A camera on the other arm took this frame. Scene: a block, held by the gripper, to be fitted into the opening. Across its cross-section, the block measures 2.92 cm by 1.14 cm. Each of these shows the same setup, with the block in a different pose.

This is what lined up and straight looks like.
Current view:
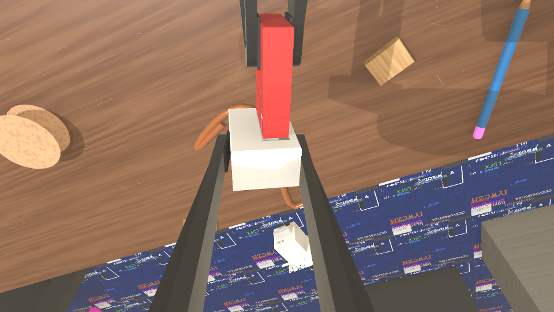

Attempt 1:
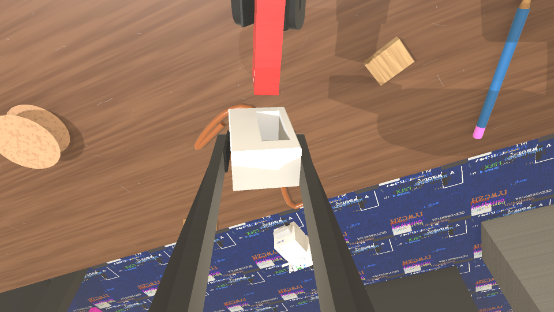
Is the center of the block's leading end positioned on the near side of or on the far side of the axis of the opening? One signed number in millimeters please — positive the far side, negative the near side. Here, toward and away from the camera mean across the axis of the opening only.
18.5

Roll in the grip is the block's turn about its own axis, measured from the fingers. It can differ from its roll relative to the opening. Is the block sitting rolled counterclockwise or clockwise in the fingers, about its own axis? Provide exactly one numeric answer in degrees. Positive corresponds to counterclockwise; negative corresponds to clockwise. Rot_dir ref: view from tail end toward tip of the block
30

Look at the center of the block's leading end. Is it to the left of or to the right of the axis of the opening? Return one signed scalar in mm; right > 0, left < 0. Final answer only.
-3.6

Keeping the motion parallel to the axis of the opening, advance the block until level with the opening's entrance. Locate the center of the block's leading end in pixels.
(264, 108)

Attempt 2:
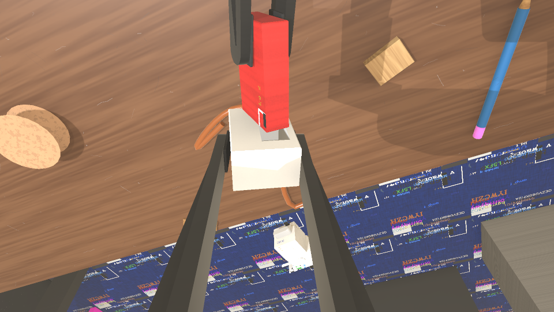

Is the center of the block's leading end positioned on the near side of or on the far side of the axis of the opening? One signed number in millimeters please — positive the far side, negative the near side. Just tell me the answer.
5.1

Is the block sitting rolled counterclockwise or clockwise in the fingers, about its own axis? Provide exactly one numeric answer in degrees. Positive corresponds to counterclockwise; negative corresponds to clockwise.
0

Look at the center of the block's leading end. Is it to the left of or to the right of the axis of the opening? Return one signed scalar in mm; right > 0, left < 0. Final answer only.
-3.3

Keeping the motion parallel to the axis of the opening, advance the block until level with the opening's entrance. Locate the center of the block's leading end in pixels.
(264, 119)

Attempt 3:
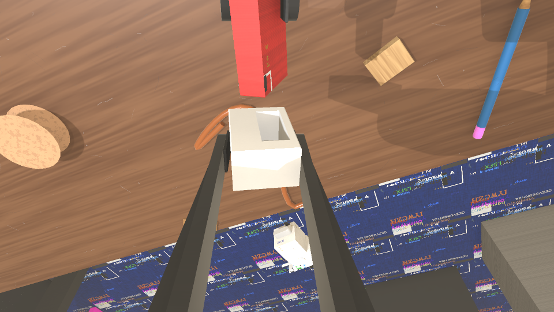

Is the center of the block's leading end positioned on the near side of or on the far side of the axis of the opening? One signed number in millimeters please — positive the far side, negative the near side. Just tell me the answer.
3.1

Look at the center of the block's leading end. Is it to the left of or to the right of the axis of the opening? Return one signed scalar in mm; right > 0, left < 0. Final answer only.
-2.9

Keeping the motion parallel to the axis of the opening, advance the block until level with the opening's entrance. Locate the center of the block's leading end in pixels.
(265, 121)

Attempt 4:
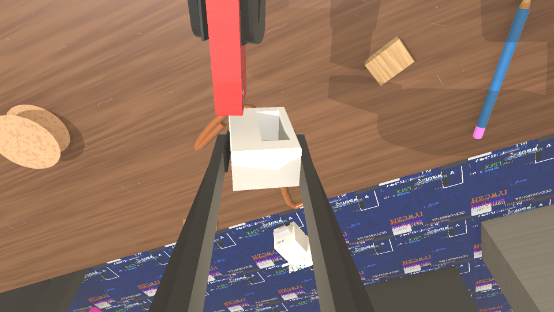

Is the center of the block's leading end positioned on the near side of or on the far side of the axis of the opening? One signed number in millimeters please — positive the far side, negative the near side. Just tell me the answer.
2.4

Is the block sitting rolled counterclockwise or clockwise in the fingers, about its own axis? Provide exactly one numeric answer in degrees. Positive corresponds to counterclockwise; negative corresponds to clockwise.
21

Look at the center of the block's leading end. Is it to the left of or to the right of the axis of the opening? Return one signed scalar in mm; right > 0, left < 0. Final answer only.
-17.9

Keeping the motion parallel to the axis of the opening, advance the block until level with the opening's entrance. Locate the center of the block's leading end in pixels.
(233, 122)

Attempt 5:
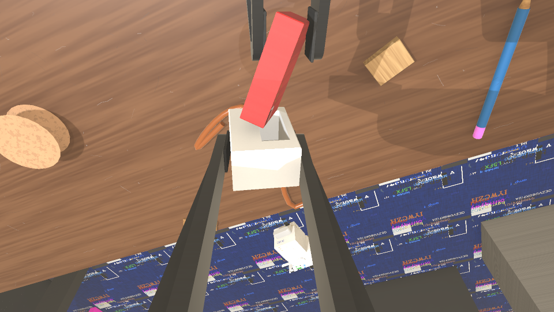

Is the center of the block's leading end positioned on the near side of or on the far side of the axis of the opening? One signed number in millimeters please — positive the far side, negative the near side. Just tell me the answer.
3.7

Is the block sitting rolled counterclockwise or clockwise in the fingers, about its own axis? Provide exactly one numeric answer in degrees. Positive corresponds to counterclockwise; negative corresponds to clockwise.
-22

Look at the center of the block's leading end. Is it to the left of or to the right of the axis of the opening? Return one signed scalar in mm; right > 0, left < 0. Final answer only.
-5.5

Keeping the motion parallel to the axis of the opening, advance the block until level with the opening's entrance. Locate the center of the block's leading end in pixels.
(259, 120)

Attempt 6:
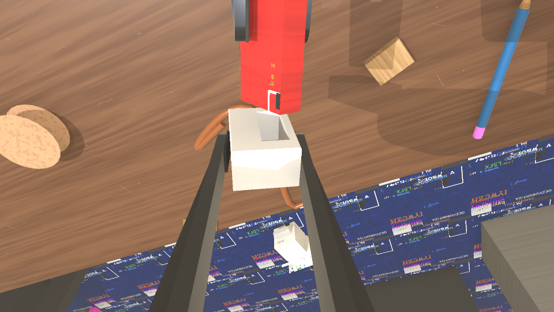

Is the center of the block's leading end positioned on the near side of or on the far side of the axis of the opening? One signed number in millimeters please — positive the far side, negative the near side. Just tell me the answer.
-1.7

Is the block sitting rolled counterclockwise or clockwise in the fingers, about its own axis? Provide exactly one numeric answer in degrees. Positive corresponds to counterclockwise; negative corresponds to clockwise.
30

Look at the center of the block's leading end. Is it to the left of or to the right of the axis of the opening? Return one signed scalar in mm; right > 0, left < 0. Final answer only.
-1.2

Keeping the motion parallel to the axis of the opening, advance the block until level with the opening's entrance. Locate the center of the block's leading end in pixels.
(268, 126)
